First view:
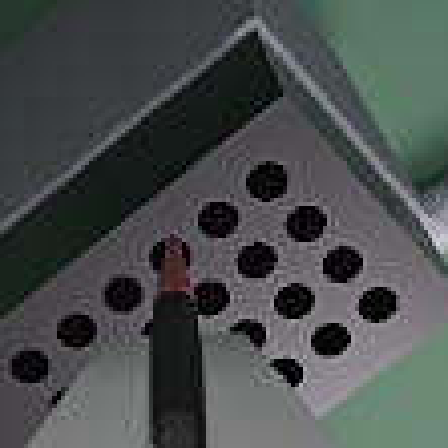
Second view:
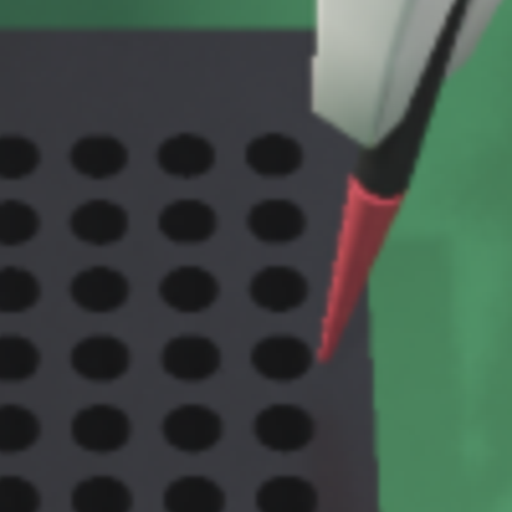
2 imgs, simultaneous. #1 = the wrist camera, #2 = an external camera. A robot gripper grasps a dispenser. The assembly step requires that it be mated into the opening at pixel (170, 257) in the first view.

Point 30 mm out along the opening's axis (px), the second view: (287, 168)
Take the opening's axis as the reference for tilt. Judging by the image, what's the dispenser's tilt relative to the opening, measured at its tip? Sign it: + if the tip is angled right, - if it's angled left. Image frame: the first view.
3°
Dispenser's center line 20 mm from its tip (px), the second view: (362, 237)
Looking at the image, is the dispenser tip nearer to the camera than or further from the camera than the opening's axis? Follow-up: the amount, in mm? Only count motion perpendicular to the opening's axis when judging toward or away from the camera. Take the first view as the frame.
6 mm nearer
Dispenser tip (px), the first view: (173, 237)
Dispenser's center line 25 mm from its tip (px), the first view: (174, 296)
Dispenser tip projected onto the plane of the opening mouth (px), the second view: (323, 383)
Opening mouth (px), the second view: (281, 357)
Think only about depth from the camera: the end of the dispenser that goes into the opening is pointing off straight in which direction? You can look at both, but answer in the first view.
Away from the camera
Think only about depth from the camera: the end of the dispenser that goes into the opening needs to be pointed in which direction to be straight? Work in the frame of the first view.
Toward the camera
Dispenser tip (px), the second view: (325, 357)
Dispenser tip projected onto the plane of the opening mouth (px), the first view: (170, 224)
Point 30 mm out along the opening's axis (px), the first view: (190, 359)
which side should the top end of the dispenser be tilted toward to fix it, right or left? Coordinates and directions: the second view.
left
